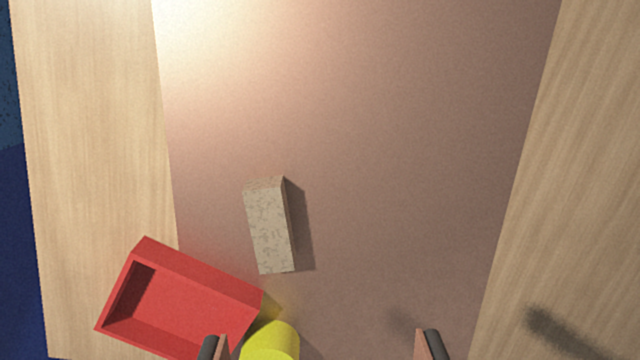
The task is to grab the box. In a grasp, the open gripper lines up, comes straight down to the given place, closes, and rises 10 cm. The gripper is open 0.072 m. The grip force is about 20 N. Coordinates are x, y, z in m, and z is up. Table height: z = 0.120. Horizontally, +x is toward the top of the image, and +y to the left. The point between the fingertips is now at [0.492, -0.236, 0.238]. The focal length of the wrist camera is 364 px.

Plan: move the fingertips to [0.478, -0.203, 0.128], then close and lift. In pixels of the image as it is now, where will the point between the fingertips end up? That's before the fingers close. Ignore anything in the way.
[270, 234]

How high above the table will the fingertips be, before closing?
0.008 m

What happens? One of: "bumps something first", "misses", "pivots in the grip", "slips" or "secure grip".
secure grip

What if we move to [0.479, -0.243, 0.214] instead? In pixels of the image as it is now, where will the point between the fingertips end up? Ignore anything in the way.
[336, 326]

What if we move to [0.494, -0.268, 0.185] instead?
[380, 263]

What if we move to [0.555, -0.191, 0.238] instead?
[182, 200]

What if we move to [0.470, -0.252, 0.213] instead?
[353, 339]

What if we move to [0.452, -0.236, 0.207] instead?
[320, 359]
